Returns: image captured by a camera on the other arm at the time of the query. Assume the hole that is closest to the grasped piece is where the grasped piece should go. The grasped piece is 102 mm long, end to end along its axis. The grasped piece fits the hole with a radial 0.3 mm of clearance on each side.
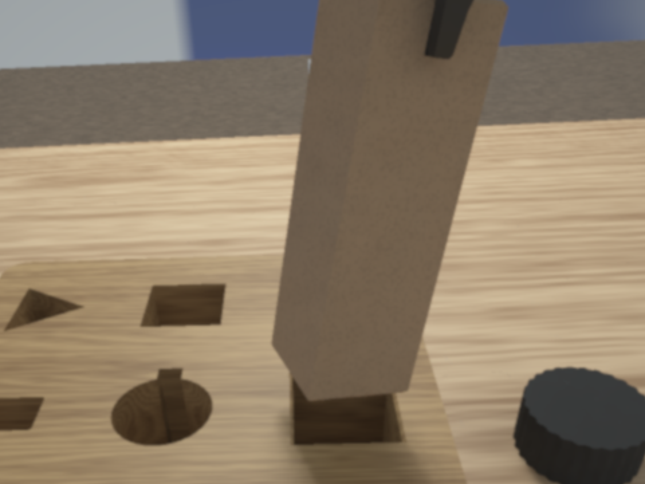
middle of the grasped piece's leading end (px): (336, 370)
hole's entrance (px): (344, 405)
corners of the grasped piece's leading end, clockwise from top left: (275, 349), (358, 344), (401, 392), (310, 401)
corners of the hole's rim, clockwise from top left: (292, 374), (388, 372), (402, 440), (293, 442)
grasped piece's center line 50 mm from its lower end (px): (368, 209)
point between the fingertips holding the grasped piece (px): (397, 47)
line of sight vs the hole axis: 49°
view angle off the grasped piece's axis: 60°
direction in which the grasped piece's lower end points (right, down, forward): [-0.13, 0.87, 0.48]
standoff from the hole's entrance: 13.5 mm
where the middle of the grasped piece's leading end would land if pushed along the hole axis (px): (335, 404)
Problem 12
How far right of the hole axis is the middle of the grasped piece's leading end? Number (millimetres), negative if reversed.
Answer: -2.6
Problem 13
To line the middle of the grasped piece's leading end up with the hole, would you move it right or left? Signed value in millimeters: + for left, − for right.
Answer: -2.6
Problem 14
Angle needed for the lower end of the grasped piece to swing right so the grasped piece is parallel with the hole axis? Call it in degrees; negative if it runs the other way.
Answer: 8
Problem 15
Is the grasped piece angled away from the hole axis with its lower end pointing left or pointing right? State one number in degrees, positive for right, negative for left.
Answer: -8
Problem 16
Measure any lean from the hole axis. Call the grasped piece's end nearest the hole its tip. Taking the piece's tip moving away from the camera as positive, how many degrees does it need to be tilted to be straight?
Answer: 8°
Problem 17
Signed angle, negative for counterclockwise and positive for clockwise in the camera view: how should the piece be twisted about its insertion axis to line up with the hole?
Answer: 19°
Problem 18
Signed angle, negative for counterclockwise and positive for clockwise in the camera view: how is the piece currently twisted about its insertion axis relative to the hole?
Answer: -19°
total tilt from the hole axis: 12°
